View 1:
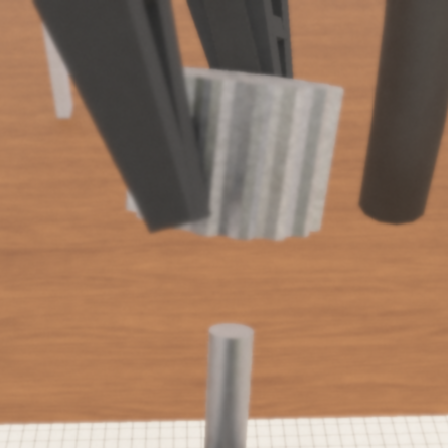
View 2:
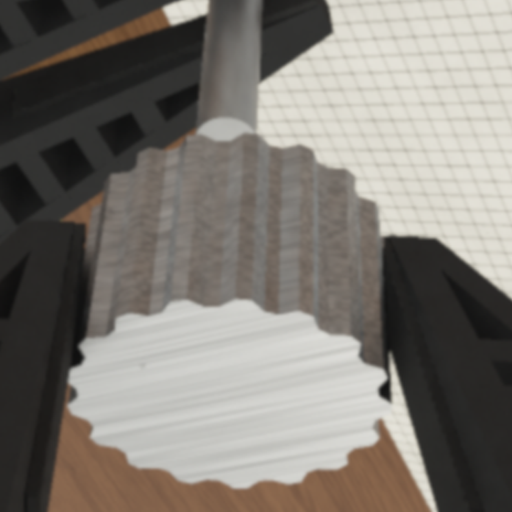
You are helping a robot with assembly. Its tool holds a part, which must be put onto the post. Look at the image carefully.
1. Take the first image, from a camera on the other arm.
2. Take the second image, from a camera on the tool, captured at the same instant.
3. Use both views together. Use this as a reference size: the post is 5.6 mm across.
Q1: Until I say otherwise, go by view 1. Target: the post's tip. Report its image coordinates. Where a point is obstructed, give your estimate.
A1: [231, 330]
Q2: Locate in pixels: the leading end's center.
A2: [223, 213]
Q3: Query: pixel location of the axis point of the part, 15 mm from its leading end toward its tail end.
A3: [237, 83]
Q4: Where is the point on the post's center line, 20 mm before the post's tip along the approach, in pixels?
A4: [240, 169]
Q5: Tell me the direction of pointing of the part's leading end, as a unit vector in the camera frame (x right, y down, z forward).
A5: [-0.10, 0.91, 0.41]
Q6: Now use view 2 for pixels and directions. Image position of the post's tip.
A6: [226, 141]
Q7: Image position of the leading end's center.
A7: [236, 235]
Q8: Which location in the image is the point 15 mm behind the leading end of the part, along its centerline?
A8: [227, 392]
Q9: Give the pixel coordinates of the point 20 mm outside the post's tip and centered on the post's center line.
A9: [215, 307]
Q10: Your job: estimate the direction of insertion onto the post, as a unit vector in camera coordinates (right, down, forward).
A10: [0.07, -0.61, 0.79]
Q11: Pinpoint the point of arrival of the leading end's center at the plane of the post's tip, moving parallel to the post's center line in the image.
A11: [242, 121]
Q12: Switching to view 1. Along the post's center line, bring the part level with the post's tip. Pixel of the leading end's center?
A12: [217, 324]
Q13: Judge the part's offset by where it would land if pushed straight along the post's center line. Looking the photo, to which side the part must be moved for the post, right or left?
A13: Right
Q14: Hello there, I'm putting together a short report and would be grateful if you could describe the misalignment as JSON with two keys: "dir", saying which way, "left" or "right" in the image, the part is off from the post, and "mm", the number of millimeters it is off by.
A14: {"dir": "left", "mm": 1.8}
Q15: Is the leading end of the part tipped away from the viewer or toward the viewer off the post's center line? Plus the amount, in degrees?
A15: Away, 2°
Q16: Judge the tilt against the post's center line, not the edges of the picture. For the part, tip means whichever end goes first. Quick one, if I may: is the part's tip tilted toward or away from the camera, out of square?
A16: Away
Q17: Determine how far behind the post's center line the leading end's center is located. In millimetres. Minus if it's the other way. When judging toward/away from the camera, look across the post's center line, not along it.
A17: +2.2
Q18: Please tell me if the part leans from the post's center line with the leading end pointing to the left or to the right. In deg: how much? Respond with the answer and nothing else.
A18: Left, 4°
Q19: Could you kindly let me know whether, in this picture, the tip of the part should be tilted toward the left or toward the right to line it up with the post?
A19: The tip should be tilted toward the right.
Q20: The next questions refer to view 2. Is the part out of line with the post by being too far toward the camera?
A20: Yes
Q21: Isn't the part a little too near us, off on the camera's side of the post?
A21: Yes
